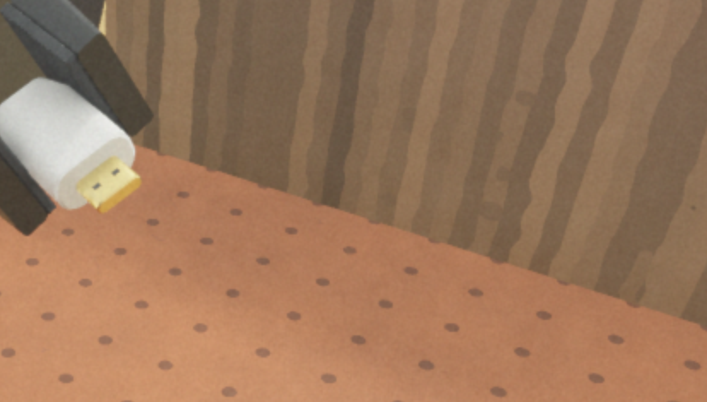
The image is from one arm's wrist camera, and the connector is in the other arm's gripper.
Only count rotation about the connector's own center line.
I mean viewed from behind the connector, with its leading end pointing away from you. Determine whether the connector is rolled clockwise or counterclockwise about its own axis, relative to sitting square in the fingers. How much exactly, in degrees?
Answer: counterclockwise, 7 degrees
